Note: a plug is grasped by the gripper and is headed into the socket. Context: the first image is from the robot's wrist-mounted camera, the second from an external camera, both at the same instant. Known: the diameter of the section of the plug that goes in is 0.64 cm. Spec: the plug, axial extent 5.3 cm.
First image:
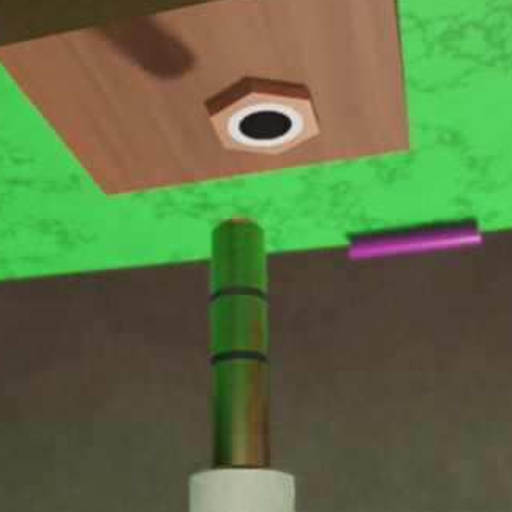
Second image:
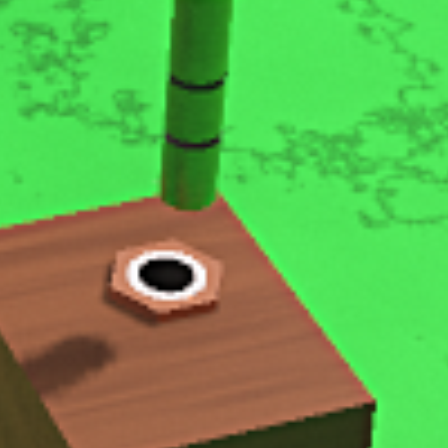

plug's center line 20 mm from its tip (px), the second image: (199, 47)
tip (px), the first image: (237, 225)
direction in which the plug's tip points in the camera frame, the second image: [-0.01, 0.81, 0.58]
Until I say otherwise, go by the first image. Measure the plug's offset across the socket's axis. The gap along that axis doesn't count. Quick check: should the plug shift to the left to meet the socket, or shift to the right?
It should shift to the right.
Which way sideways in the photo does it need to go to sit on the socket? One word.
right
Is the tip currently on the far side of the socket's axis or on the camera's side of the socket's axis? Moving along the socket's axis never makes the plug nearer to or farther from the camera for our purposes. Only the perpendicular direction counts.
far side
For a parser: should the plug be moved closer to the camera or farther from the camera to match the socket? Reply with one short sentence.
It should be moved closer to the camera.
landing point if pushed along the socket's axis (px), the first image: (235, 130)
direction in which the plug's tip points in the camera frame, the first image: [0.01, -0.95, 0.31]
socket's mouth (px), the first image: (265, 125)
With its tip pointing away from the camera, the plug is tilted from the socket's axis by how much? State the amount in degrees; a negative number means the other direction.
0
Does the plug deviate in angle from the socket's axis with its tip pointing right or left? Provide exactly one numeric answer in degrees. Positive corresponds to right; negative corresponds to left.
0
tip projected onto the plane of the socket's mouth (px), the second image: (179, 294)
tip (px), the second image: (187, 200)
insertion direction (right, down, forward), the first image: [0.00, -0.95, 0.31]
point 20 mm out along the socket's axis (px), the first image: (269, 277)
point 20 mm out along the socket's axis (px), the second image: (177, 129)
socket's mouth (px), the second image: (166, 275)
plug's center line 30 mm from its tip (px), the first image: (241, 479)
